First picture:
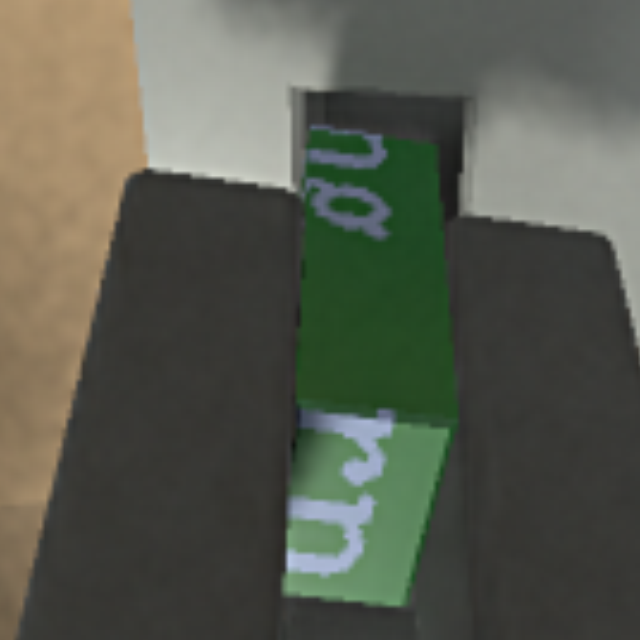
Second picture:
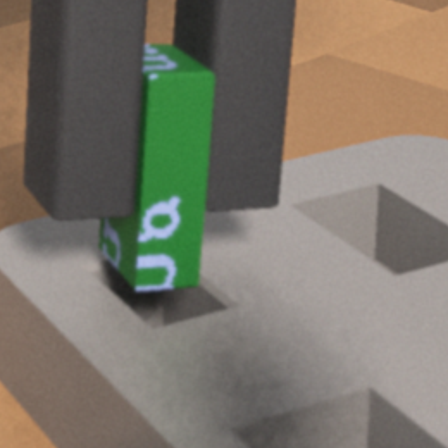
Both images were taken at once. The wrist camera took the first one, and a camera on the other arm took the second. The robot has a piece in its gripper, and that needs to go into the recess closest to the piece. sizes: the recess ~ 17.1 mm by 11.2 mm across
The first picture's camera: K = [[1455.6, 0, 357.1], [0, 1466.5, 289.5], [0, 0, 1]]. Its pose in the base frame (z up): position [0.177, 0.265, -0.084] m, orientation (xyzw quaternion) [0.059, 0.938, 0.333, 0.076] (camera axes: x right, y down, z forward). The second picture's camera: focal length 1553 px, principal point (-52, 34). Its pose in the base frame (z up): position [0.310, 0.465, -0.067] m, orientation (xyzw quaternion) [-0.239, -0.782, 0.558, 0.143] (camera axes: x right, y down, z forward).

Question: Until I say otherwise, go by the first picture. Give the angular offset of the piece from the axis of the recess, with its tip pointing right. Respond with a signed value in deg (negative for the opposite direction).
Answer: -5
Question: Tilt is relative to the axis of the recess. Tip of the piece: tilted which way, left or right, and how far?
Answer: 5° to the left
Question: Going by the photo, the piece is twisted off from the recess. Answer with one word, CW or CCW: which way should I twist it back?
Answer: CCW
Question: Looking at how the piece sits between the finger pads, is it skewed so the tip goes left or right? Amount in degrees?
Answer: 0°
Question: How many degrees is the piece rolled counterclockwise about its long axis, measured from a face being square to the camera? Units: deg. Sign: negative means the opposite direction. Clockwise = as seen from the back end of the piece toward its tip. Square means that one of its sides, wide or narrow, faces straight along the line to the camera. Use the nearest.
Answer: -9
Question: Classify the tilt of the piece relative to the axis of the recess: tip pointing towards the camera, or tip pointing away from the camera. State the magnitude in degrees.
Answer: away, 4°
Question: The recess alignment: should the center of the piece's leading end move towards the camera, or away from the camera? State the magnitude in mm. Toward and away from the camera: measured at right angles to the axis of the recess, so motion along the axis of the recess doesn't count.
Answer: away, 0.1 mm
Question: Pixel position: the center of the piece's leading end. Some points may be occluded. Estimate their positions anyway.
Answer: (355, 220)
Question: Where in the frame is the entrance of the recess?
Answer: (381, 203)
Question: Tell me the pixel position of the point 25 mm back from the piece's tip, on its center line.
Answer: (354, 469)
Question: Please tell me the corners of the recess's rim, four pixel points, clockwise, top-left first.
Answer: (301, 95), (465, 105), (454, 301), (306, 290)
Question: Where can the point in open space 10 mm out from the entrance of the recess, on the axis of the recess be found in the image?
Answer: (367, 293)
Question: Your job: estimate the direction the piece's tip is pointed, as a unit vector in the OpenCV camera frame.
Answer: [0.00, -0.59, 0.81]
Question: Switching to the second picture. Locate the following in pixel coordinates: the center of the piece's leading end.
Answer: (147, 268)
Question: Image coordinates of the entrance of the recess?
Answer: (159, 285)
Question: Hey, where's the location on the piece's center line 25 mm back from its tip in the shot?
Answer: (159, 84)
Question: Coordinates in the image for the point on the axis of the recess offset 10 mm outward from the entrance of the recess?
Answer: (159, 216)
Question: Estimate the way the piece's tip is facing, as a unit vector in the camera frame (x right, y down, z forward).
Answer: [-0.03, 0.97, 0.25]
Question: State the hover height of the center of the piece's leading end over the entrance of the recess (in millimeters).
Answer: 2.7 mm
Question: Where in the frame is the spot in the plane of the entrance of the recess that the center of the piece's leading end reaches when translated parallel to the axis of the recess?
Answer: (147, 286)
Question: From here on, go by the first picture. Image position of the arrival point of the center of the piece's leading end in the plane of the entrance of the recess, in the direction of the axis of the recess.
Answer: (359, 198)
